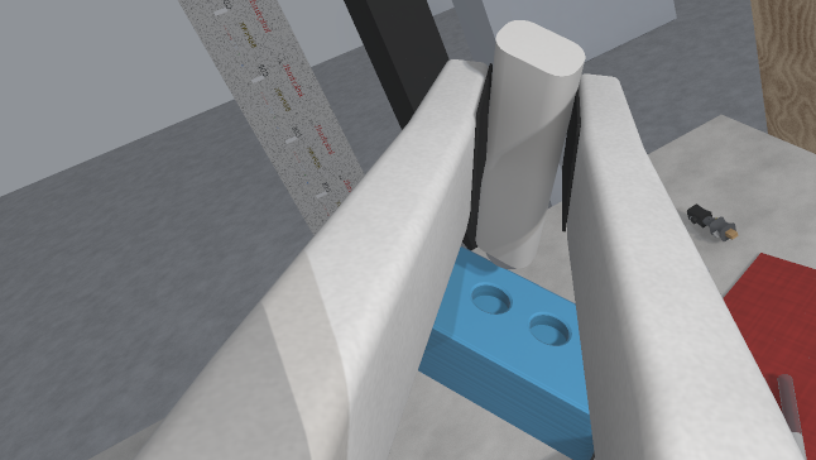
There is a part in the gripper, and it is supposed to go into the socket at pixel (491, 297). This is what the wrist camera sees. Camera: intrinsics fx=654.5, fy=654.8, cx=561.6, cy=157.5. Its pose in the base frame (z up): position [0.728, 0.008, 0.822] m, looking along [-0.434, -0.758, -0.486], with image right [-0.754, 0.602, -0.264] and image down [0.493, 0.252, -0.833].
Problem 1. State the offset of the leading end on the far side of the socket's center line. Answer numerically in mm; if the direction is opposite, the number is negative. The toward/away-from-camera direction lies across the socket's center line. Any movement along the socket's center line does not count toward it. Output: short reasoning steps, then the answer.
Leading end at [504, 255], socket at [491, 297]
Gap along the axis ≈ 12.4 mm
Pushed straight in, it lands at [502, 280]
Its miss has a component of 17.8 px away from the camera
Scale that way ≈ 2.93 px/mm
Offset = 17.8 / 2.93 = 6.1 mm
Answer: 6.1
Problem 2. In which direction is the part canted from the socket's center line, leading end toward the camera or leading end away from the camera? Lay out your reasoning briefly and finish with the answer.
If it were straight, the part would be seen about 36° from end-on
It's seen about 29° from end-on
Its rear end leans 36 - 29 = 7° toward the camera, so its leading end points away from the camera
Answer: Away
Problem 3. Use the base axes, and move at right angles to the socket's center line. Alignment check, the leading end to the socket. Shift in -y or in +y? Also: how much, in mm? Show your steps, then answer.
Move right ≈ -2.9 mm, along [-0.75, 0.55, -0.36]
Move away from the camera ≈ -6.1 mm, along [-0.65, -0.72, 0.25]
y: -2.9 × 0.55 + -6.1 × -0.72 = 2.8 mm
Answer: +y, 2.8 mm
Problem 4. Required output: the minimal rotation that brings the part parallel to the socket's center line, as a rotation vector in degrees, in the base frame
[7, -2, 2]
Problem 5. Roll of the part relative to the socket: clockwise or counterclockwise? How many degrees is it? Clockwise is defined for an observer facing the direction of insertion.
0 degrees
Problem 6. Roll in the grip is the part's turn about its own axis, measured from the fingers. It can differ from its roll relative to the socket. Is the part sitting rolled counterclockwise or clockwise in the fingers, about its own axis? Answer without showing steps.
Clockwise
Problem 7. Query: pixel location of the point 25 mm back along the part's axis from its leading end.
[512, 206]
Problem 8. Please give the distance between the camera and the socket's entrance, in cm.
19.3 cm
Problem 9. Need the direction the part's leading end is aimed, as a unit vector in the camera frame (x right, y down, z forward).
[-0.15, 0.61, 0.78]
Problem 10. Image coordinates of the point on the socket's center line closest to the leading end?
[492, 272]
